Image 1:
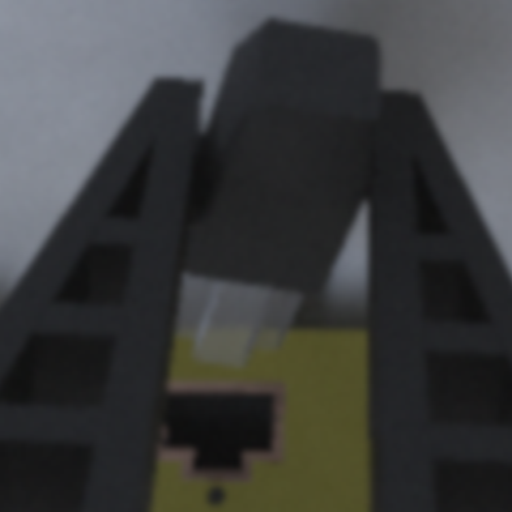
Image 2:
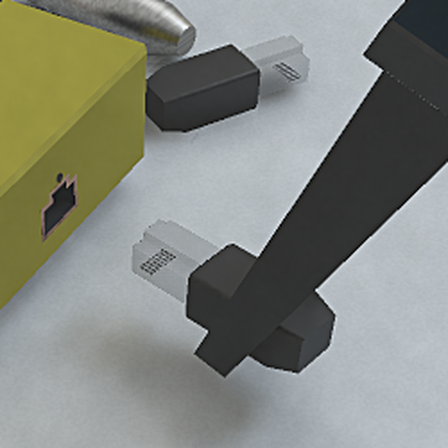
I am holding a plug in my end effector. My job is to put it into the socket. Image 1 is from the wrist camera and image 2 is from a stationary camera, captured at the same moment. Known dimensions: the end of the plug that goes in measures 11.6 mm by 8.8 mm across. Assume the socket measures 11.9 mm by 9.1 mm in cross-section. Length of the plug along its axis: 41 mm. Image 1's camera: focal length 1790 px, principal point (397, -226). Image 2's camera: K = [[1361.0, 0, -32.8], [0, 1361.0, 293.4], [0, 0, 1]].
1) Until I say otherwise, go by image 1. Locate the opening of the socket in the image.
(219, 420)
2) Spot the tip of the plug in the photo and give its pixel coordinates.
(222, 314)
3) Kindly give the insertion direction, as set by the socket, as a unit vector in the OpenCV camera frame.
[-0.08, 0.73, 0.68]
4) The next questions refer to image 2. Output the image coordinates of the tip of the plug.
(150, 244)
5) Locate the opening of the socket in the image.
(59, 208)
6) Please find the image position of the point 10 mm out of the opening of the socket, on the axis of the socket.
(100, 224)
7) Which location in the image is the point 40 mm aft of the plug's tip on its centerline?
(312, 341)
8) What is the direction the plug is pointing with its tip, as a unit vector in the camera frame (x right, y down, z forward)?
[-0.69, -0.47, 0.55]
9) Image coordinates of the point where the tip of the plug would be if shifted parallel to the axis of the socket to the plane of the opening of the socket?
(59, 208)
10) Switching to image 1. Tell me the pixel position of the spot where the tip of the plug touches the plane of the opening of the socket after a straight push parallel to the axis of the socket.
(219, 419)
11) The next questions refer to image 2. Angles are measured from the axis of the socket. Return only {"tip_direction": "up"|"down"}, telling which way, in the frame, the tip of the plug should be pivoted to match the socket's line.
{"tip_direction": "down"}
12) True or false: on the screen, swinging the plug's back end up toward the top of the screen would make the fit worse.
False
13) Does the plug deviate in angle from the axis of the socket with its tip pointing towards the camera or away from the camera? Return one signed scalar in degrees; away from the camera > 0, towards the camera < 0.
7
